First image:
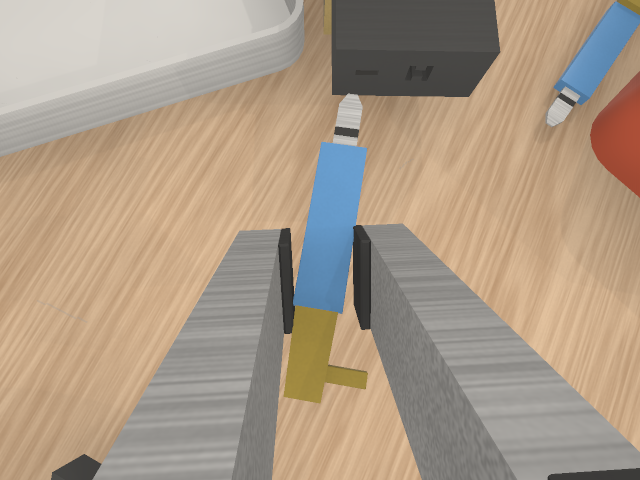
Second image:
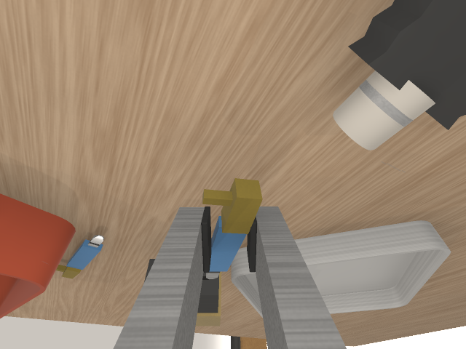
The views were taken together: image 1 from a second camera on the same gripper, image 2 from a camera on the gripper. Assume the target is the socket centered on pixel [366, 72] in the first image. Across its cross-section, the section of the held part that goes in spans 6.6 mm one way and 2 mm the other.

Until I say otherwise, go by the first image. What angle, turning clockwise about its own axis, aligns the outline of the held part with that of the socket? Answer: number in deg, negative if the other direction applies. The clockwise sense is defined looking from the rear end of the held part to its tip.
3
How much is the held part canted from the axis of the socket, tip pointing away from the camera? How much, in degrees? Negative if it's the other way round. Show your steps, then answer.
If it were straight, the held part would be seen about 58° from end-on
It's seen about 57° from end-on
Its rear end leans 58 - 57 = 1° toward the camera, so its tip points away from the camera
Answer: 1
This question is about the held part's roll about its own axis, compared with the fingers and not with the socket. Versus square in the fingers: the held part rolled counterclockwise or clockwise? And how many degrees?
counterclockwise, 3°
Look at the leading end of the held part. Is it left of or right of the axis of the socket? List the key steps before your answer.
Tip at [352, 94], socket at [366, 72]
Gap along the axis ≈ 9.8 mm
Pushed straight in, it lands at [352, 64]
Its miss has a component of 14.5 px left
Scale that way ≈ 3.43 px/mm
Offset = 14.5 / 3.43 = 4.2 mm
Answer: left
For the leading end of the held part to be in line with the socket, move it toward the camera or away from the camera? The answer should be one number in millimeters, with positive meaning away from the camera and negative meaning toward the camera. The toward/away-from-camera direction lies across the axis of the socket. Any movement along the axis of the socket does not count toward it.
4.4
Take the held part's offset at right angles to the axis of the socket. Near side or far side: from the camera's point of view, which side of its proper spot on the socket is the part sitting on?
Near side
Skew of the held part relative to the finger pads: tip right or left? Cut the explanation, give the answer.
right
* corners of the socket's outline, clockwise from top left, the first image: [356, 70], [378, 70], [377, 75], [355, 74]
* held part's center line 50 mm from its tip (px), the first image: [324, 267]
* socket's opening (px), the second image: [203, 278]
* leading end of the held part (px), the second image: [210, 278]
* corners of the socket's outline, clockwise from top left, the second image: [198, 276], [209, 276], [208, 279], [197, 279]
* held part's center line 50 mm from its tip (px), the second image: [228, 235]
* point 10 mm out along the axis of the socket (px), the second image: [202, 271]
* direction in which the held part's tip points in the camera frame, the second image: [-0.22, 0.68, 0.70]
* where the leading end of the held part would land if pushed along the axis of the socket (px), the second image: [210, 284]
